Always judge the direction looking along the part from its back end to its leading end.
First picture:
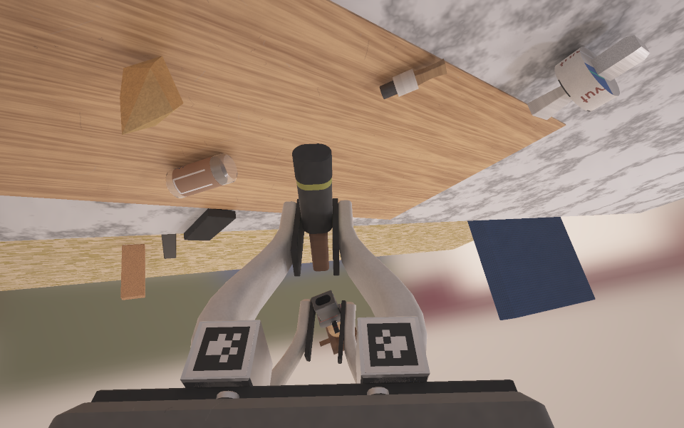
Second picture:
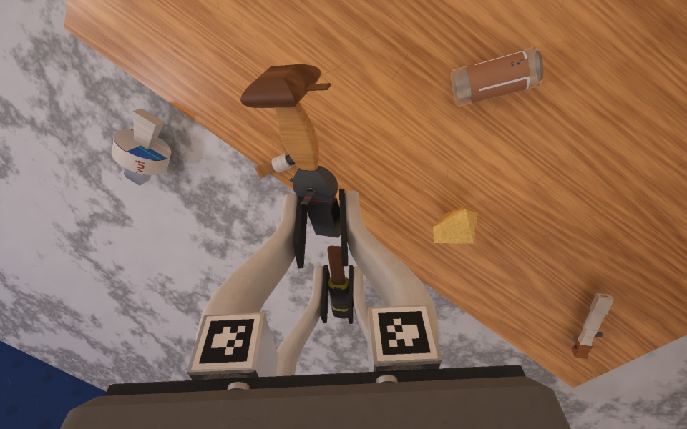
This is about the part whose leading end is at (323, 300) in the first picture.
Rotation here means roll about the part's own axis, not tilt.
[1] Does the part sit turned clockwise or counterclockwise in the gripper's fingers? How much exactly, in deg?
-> clockwise, 22.8°
